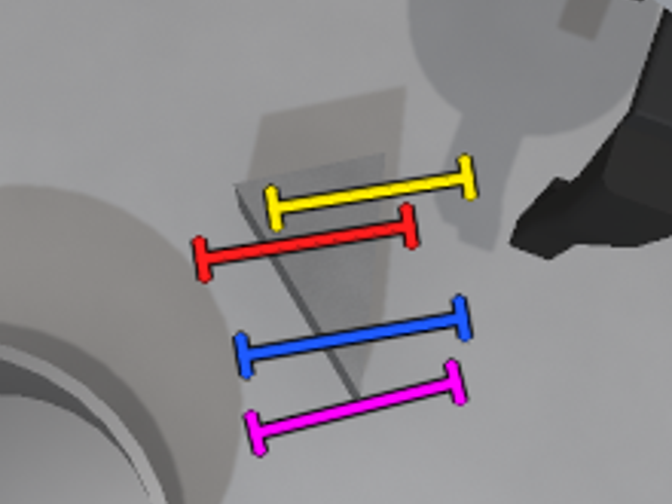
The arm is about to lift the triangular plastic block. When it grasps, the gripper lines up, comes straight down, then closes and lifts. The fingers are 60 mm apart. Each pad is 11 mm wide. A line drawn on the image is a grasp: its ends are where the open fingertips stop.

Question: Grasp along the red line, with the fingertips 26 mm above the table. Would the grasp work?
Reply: Yes.
